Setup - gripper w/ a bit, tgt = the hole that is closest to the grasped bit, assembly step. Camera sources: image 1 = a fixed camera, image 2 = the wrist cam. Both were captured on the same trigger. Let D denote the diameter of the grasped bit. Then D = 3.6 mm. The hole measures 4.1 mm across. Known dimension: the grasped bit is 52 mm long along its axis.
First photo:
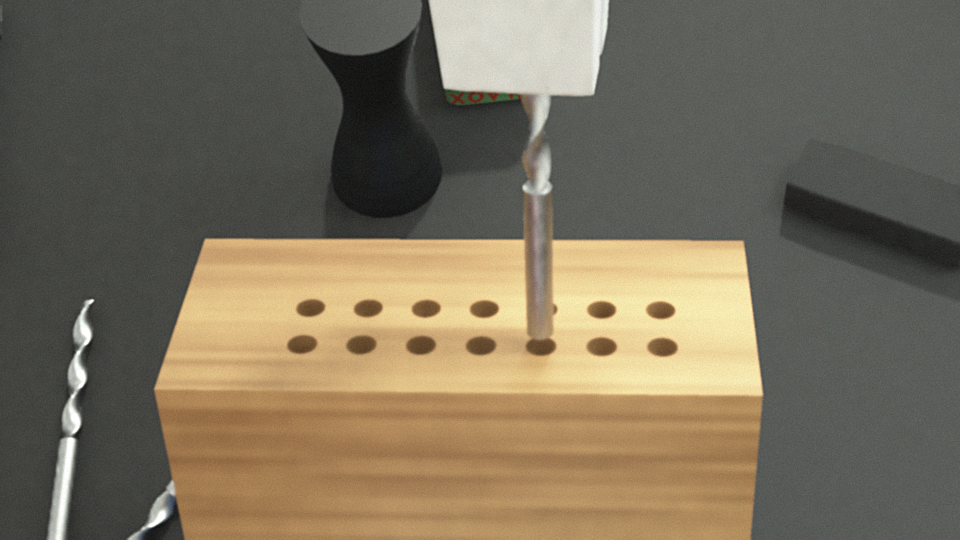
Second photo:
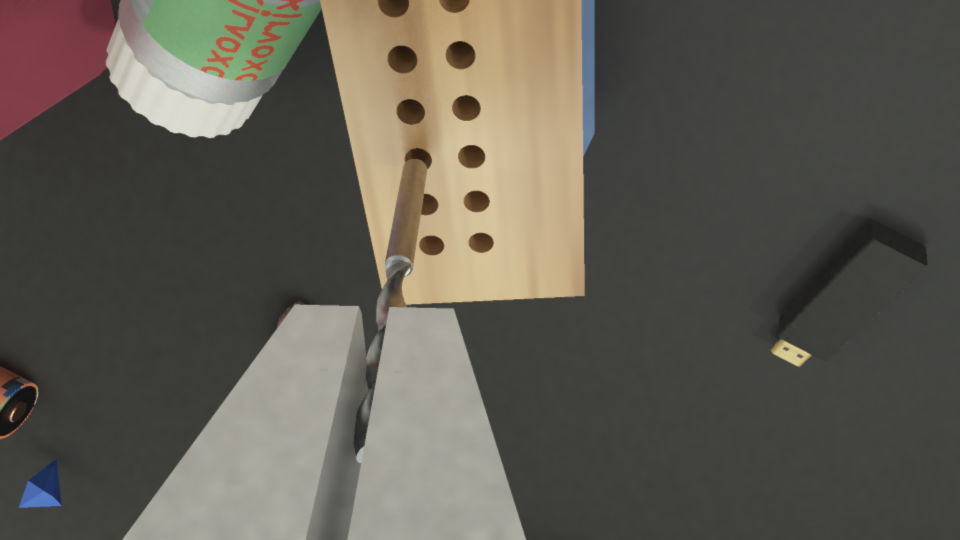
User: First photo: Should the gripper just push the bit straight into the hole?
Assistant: Yes. It's lined up and straight, so slide it straight in.

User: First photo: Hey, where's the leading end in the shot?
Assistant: [540, 333]

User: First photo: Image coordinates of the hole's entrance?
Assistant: [541, 346]

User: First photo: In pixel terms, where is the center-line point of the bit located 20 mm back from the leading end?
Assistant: [537, 207]

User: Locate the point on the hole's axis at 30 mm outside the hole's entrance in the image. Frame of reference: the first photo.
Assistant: [537, 154]

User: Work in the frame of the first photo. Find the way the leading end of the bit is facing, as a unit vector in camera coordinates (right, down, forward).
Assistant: [0.04, 0.81, 0.59]

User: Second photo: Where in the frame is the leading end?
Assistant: [415, 168]

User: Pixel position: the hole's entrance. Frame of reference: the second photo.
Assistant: [418, 160]

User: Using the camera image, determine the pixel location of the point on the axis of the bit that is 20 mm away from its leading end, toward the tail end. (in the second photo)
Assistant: [401, 251]

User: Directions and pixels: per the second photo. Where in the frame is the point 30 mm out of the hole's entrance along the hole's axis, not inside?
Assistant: [396, 290]

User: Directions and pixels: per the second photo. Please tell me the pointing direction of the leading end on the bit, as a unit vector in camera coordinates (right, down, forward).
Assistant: [0.03, -0.63, 0.78]

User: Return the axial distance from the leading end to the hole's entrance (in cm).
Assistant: 0.24 cm

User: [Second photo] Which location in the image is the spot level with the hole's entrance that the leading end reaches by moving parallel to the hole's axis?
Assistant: [416, 159]

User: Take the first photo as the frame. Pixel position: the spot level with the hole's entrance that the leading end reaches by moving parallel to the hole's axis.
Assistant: [540, 347]

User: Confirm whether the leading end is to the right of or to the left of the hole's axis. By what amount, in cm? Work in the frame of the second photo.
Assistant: Left, 0.02 cm
